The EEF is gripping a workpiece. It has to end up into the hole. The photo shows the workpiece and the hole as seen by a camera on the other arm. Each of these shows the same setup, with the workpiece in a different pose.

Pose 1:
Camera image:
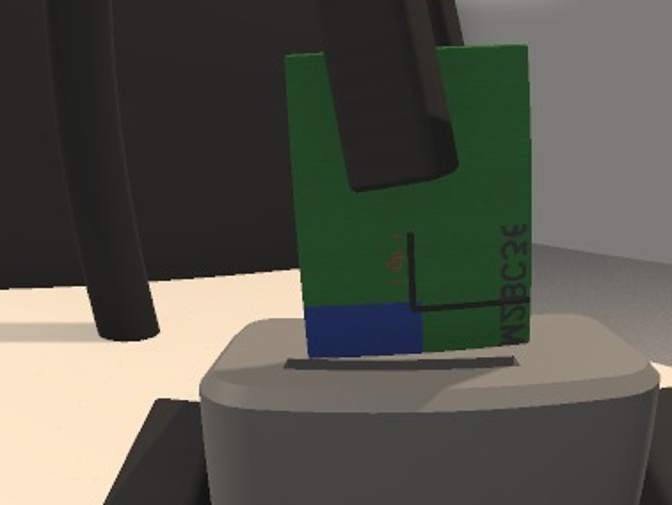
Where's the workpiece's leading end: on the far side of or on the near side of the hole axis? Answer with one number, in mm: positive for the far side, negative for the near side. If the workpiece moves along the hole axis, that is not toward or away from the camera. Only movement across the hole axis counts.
1

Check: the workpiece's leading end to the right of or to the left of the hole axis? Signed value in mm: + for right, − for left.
2

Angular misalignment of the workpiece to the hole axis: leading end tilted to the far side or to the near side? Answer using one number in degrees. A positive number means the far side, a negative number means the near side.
7

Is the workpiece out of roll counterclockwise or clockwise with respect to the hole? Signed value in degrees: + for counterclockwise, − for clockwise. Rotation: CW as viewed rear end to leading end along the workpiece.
1
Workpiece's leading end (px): (419, 350)
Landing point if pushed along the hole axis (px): (419, 360)

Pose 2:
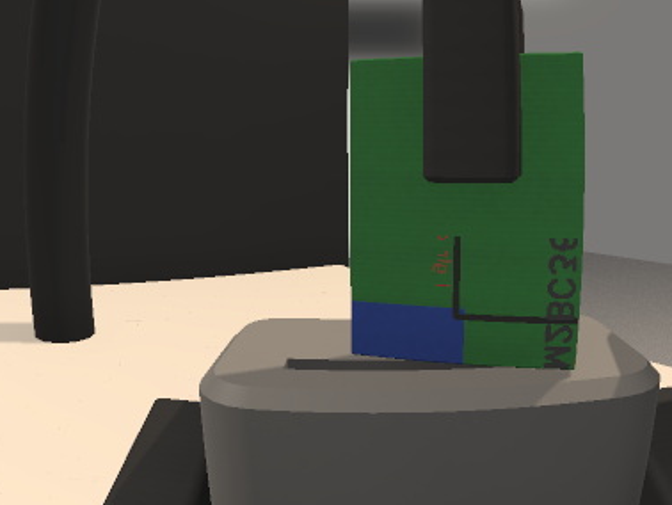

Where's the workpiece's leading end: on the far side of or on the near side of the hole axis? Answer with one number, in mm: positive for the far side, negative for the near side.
0

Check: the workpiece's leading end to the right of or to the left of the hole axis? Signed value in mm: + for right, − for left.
6

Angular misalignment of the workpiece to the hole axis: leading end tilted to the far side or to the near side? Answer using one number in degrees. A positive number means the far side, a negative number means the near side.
0

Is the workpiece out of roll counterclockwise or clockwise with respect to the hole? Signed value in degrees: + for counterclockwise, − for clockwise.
-18
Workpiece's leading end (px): (461, 361)
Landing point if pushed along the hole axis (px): (461, 366)

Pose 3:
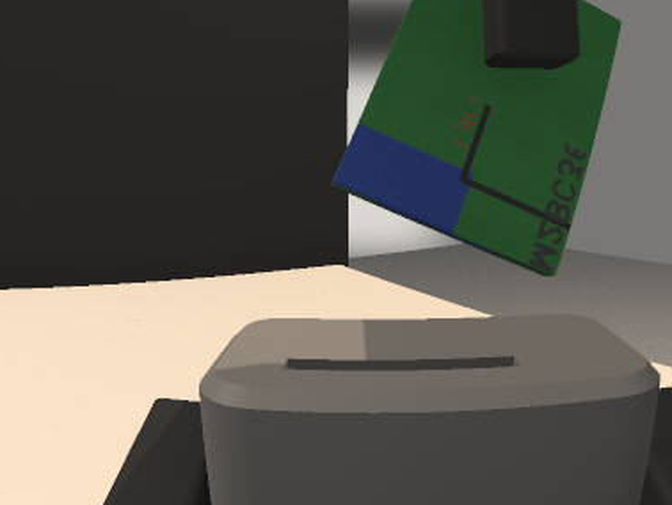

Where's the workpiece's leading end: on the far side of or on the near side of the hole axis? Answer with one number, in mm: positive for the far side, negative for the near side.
-3

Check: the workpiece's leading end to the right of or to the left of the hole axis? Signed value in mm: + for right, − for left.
4

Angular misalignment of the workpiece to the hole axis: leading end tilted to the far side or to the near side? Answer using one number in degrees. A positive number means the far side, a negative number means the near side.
-20

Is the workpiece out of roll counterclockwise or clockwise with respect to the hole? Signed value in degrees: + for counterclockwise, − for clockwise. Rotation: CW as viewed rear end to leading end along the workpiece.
8
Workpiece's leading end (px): (446, 233)
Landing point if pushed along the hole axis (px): (443, 377)
